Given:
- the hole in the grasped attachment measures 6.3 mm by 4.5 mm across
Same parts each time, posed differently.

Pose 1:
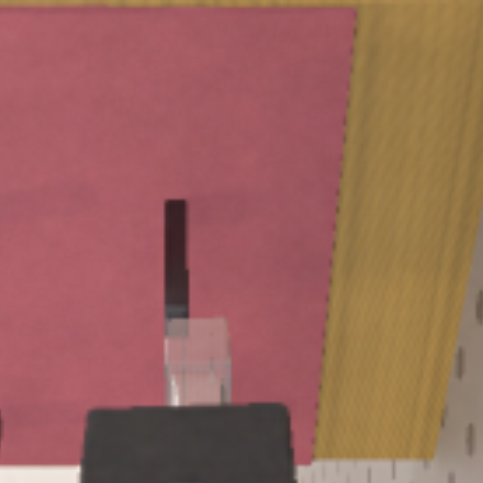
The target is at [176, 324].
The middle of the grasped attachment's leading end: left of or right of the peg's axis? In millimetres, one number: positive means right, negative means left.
3.4
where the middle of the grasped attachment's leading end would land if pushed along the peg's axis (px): [196, 323]
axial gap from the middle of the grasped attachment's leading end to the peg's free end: 7.9 mm

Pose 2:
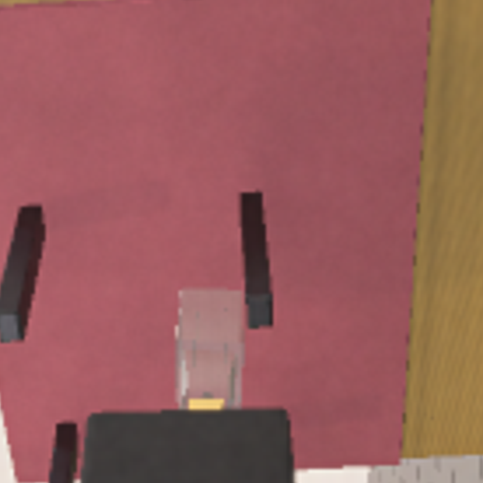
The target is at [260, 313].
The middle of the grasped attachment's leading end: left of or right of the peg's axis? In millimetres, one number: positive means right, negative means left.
-7.5
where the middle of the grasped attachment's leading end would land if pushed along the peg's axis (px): [211, 315]
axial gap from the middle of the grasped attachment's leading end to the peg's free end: 1.7 mm

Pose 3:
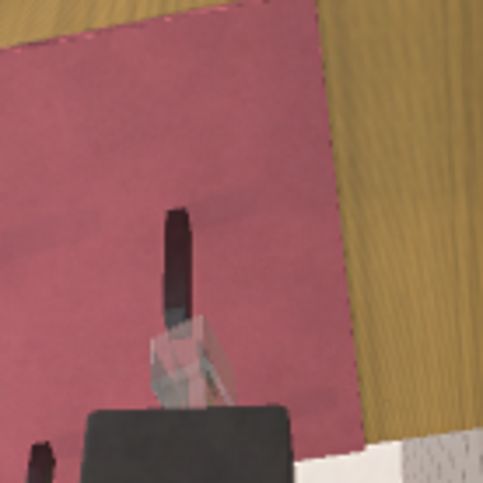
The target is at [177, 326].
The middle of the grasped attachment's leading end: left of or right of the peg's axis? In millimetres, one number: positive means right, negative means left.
2.5
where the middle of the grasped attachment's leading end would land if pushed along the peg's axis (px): [192, 323]
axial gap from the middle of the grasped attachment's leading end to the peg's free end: 9.7 mm

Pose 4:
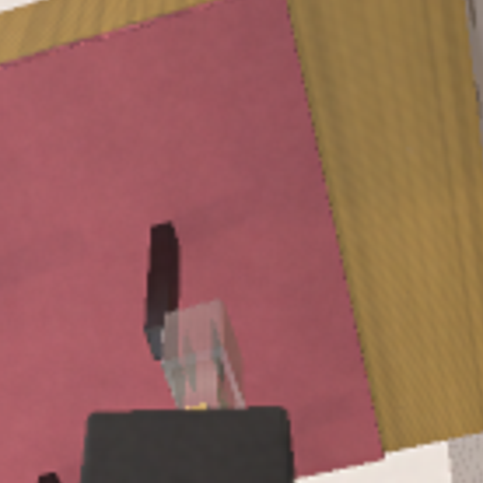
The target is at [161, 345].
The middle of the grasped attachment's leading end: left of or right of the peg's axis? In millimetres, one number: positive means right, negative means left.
6.7
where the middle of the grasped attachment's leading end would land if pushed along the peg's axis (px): [204, 335]
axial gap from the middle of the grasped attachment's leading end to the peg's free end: 0.4 mm

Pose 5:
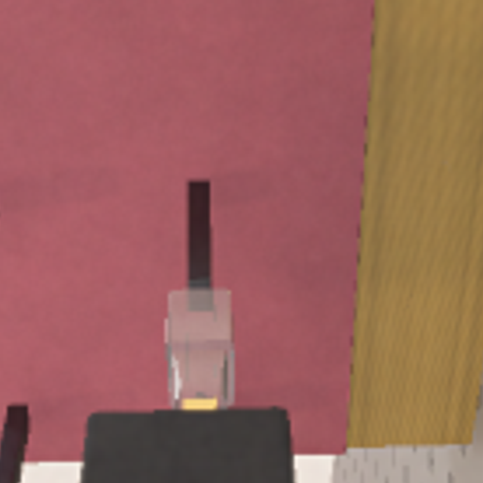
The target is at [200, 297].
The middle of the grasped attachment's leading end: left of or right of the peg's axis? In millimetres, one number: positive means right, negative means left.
0.0
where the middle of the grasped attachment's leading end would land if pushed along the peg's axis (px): [200, 297]
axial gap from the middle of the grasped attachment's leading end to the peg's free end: 7.2 mm

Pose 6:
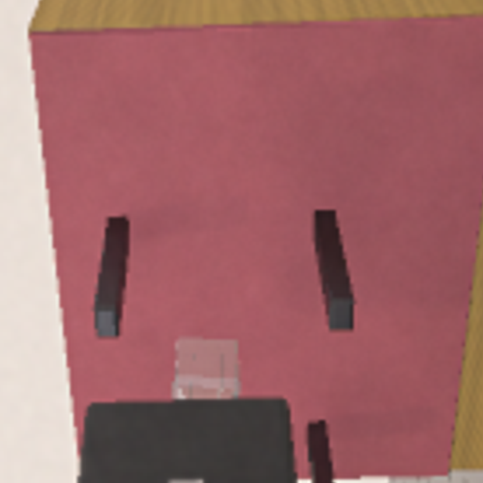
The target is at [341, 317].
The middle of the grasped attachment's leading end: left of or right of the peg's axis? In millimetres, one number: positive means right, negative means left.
-22.8
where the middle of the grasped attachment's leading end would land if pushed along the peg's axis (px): [206, 329]
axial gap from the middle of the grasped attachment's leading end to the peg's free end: 13.6 mm

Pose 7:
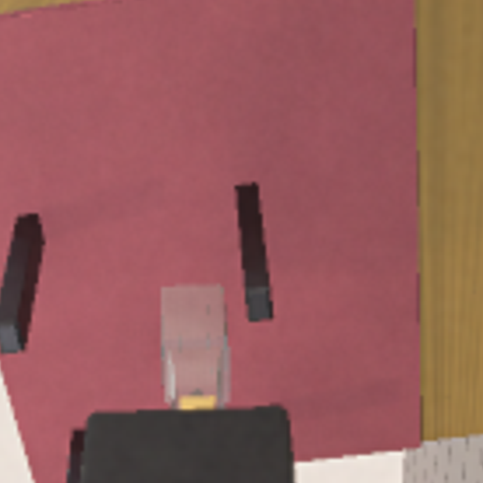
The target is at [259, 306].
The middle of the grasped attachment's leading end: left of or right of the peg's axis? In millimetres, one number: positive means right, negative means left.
-10.3
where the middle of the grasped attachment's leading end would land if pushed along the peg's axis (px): [192, 316]
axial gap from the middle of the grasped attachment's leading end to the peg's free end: 0.3 mm
